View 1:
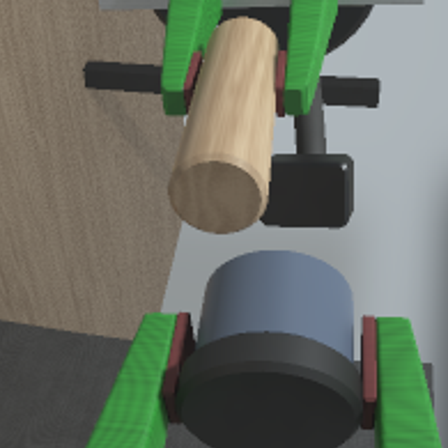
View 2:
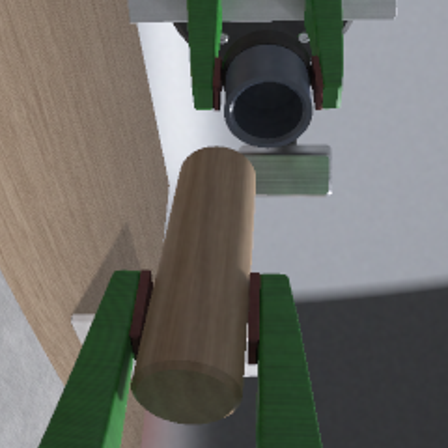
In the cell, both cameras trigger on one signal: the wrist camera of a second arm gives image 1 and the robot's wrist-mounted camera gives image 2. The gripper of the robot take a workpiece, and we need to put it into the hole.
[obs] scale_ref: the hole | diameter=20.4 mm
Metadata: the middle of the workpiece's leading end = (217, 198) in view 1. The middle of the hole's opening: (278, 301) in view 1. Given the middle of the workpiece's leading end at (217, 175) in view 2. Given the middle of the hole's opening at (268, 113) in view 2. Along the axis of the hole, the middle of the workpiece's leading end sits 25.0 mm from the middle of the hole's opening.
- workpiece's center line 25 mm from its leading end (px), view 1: (228, 134)
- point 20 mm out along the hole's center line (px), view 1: (285, 223)
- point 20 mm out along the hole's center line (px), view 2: (269, 157)
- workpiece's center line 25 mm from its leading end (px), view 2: (209, 237)
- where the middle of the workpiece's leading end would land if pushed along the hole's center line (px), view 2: (221, 119)
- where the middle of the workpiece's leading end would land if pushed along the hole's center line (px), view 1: (200, 291)

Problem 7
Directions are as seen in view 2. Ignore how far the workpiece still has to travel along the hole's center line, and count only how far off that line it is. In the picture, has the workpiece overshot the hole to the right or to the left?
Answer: It has overshot to the left.

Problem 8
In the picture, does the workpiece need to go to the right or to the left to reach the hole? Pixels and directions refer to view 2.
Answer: It needs to go to the right.

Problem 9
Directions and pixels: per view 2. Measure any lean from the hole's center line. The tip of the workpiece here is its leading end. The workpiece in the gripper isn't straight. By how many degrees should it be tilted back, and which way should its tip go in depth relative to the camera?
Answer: 6°, tip toward the camera

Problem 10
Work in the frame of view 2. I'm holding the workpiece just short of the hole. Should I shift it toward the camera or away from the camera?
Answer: I should shift it toward the camera.

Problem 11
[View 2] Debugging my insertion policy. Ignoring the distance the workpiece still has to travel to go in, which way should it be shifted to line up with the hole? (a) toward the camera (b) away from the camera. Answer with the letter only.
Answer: a

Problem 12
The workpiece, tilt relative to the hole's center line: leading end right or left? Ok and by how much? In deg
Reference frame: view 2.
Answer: right, 2 degrees

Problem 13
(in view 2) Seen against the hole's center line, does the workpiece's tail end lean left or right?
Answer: left

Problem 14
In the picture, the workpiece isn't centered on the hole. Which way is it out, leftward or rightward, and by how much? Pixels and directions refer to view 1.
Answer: Leftward, 13.8 mm
